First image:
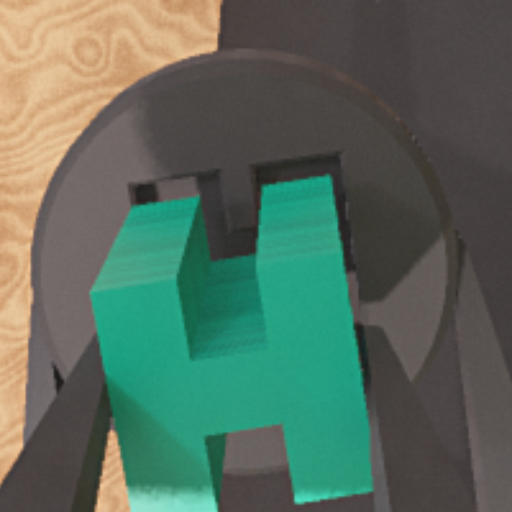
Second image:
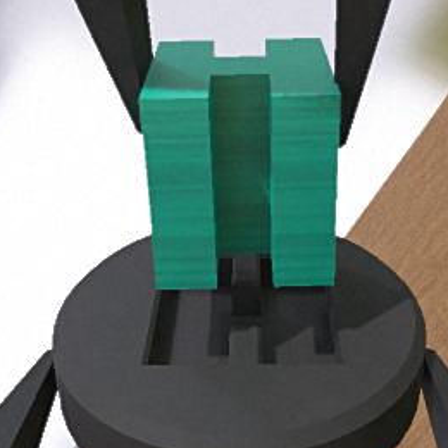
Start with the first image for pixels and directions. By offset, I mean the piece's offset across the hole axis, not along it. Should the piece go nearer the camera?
No
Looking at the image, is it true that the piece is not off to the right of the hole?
Yes
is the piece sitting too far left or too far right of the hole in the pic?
too far left
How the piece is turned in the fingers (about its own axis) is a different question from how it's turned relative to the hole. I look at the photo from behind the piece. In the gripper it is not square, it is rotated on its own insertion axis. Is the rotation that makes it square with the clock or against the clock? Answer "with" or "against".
with
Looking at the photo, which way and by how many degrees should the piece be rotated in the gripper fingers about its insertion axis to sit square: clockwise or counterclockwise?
clockwise, 10°
